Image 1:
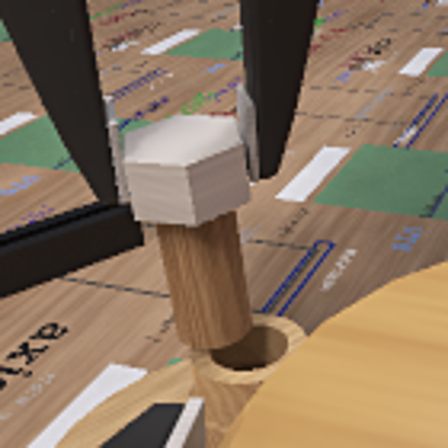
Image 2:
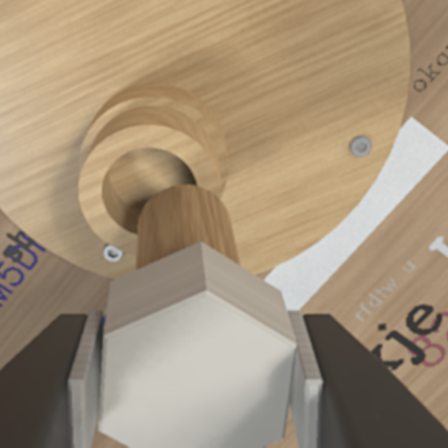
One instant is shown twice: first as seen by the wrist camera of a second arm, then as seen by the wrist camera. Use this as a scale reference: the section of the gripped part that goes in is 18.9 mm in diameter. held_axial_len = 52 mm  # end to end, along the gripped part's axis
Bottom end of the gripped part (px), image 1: x=215, y=326
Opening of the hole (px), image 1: x=249, y=346
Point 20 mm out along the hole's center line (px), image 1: x=242, y=278
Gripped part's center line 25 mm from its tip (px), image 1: x=200, y=241
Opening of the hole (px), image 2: x=149, y=193
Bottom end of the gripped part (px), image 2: x=184, y=227
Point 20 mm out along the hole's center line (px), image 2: x=143, y=236
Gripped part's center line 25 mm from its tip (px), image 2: x=189, y=289
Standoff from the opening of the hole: 4 mm
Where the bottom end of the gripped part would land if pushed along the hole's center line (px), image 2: x=184, y=219
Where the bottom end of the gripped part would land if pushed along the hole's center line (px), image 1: x=216, y=340
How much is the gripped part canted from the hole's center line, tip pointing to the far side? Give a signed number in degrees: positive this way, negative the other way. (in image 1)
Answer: 1
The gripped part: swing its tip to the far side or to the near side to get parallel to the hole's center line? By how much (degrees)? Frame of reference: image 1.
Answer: 1° to the near side
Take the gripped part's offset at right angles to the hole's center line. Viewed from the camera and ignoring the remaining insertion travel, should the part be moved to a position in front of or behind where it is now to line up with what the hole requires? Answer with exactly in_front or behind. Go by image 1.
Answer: in_front
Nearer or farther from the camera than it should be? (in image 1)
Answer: farther
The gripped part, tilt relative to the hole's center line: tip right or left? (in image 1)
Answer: Right
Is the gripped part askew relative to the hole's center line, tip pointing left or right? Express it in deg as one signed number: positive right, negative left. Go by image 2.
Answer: -2
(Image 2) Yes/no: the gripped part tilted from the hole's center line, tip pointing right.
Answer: No
